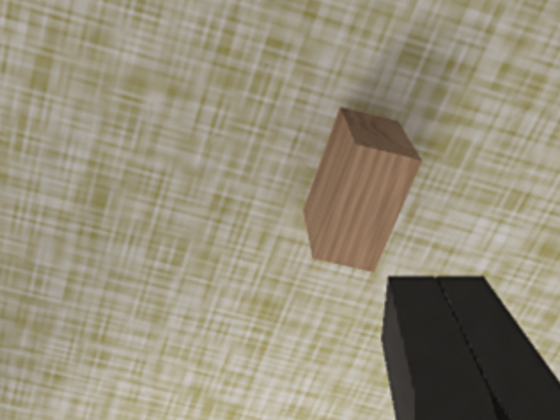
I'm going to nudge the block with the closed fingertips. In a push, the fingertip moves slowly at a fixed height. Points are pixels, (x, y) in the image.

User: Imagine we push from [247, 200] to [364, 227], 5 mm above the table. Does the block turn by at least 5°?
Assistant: Yes
